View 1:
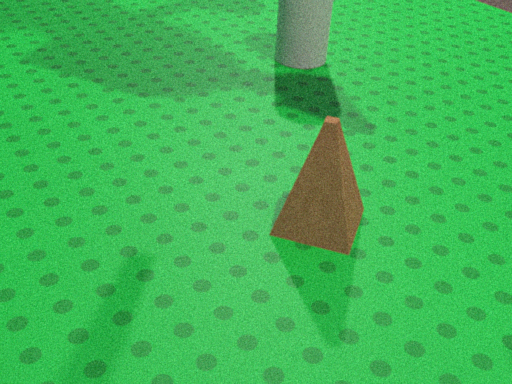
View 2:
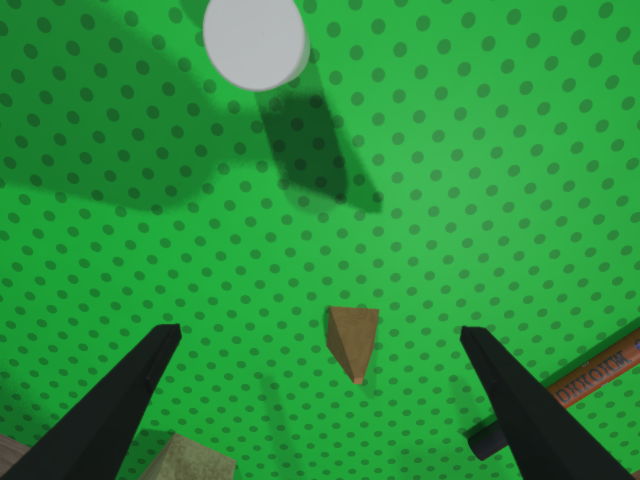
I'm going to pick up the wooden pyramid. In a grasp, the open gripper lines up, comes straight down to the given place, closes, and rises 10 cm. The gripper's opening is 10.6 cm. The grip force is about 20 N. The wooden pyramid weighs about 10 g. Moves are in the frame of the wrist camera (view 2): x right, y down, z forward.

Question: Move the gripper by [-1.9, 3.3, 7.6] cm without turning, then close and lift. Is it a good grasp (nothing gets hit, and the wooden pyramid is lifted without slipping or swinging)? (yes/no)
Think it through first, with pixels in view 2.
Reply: Open fingertips: [196, 356] and [379, 357]
Their height above the table: 2.6 cm
Way in: clear.
The fingers overlap it by 2.0 cm from their tips.
Width at the pads: 1.5 cm
Once gripped, the pads press on it about 15° from head-on.
Weight: about 10 g
Center of mass: [353, 341], 0.2 cm horizontally from the middle of where it's gripped
The pads can hold that.
Answer: yes

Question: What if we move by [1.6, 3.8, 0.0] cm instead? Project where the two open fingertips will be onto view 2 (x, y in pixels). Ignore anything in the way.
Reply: [223, 429] and [502, 432]

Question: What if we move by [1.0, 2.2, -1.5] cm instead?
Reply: [194, 405] and [506, 408]
